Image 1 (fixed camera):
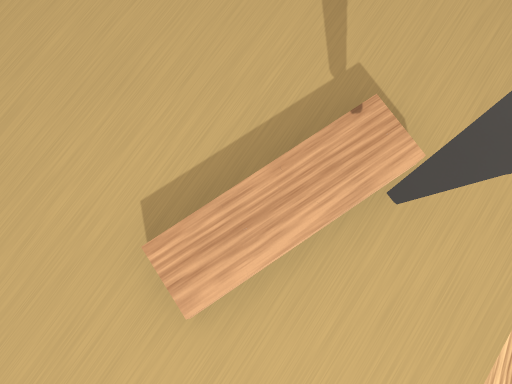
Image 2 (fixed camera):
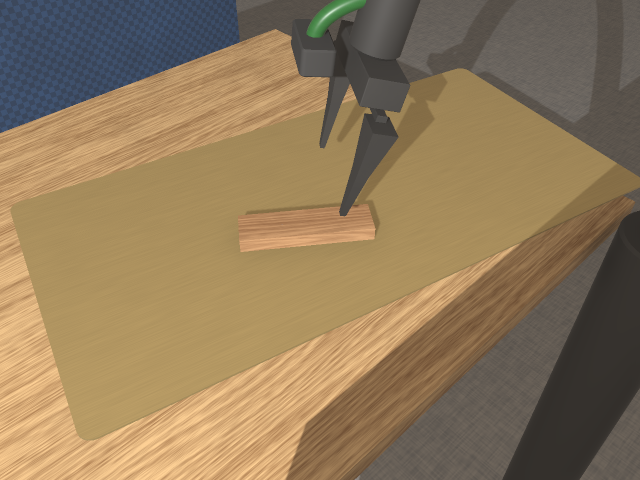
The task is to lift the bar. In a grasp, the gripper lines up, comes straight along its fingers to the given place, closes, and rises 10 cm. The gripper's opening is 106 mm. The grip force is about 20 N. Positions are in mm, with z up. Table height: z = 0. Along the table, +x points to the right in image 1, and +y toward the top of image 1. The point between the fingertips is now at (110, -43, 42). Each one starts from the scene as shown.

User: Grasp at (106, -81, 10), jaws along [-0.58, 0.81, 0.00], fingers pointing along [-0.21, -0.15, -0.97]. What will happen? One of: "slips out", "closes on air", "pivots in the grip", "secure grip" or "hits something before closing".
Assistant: secure grip

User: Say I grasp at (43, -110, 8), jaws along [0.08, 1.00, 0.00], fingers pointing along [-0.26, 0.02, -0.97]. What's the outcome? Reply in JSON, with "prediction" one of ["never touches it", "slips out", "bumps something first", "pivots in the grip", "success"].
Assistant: {"prediction": "slips out"}

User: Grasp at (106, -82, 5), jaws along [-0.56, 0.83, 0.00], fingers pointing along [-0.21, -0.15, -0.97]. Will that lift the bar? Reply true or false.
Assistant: true

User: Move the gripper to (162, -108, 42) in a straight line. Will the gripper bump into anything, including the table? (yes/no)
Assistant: no

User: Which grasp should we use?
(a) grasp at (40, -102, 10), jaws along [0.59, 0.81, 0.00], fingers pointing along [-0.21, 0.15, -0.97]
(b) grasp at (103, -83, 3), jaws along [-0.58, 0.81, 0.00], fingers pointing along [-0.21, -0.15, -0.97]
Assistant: (b)

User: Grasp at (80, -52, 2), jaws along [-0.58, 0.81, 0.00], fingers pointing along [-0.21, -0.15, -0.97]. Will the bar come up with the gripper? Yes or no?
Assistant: No

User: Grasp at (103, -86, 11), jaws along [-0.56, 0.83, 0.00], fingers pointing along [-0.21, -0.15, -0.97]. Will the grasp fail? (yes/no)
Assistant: no

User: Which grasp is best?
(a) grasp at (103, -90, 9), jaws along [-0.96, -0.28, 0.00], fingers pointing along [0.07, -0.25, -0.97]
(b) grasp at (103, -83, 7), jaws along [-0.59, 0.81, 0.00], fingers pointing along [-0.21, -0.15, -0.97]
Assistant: (b)

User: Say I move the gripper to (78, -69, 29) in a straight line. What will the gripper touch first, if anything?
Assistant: Nothing
